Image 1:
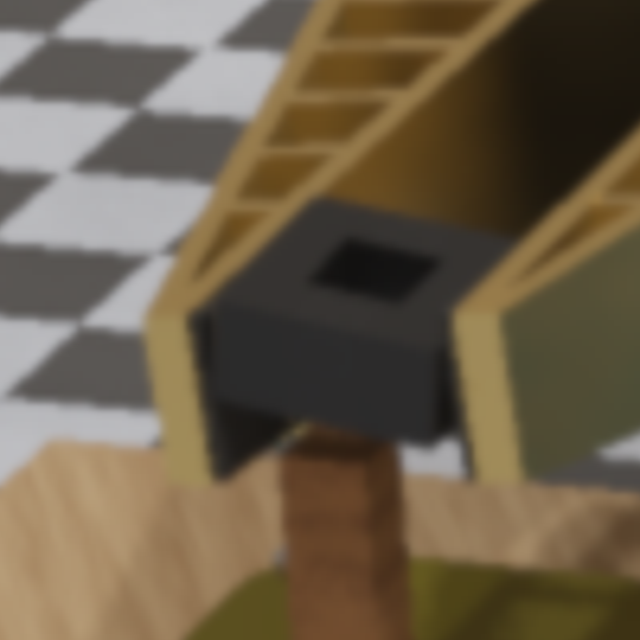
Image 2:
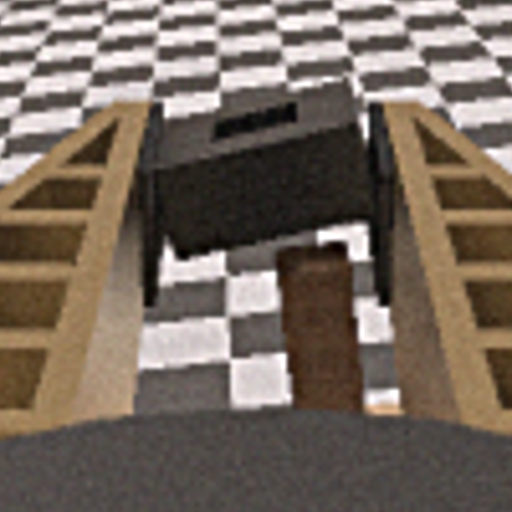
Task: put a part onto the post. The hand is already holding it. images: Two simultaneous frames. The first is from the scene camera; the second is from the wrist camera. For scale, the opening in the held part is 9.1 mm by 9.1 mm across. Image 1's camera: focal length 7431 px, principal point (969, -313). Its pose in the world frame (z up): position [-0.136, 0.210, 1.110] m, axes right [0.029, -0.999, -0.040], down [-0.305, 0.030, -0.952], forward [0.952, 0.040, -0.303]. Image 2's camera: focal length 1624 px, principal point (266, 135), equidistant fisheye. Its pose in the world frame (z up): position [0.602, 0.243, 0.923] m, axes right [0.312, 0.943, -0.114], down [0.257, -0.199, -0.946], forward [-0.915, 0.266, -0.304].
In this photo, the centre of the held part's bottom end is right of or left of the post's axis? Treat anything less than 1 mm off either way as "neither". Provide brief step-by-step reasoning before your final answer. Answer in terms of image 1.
Lower end at (371, 372), post at (338, 442)
Gap along the axis ≈ 6.3 mm
Pushed straight on, it lands at (376, 440)
Its miss has a component of 37.4 px right
Scale that way ≈ 11.73 px/mm
Offset = 37.4 / 11.73 = 3.2 mm
Answer: Right
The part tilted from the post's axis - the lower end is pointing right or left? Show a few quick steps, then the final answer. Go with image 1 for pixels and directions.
Lower end at (371, 372)
10 mm back along its center line: (374, 269)
If it were straight, that would be at (363, 263)
The difference has a component of 10.3 px right
At about 11.83 px/mm, that's 10.3 / 11.83 = 0.9 mm
Its tail end leans asin(0.9 / 10) = 5° that way, so its lower end points left
Answer: Left
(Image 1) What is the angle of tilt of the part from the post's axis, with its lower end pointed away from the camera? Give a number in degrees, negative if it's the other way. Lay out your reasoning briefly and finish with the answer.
If it were straight, the part would be seen about 67° from end-on
It's seen about 61° from end-on
Its tail end leans 67 - 61 = 6° toward the camera, so its lower end points away from the camera
Answer: 6
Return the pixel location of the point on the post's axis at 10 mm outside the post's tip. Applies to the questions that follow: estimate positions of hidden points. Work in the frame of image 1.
(331, 334)
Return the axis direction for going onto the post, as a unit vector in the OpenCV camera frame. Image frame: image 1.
[0.04, 0.95, 0.30]
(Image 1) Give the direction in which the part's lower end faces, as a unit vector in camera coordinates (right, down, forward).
[-0.06, 0.91, 0.40]
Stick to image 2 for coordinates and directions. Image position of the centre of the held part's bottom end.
(277, 209)
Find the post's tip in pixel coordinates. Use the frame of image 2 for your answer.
(311, 257)
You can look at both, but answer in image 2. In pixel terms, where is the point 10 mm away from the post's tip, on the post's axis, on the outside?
(301, 169)
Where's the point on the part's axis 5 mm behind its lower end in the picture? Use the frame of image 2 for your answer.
(266, 164)
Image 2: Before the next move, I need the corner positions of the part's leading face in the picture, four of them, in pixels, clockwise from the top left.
(187, 203), (370, 160), (380, 216), (174, 263)
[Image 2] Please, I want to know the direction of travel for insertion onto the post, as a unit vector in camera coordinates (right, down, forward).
[0.11, 0.95, 0.30]
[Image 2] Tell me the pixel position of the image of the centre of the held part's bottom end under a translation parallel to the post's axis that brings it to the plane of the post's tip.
(284, 264)
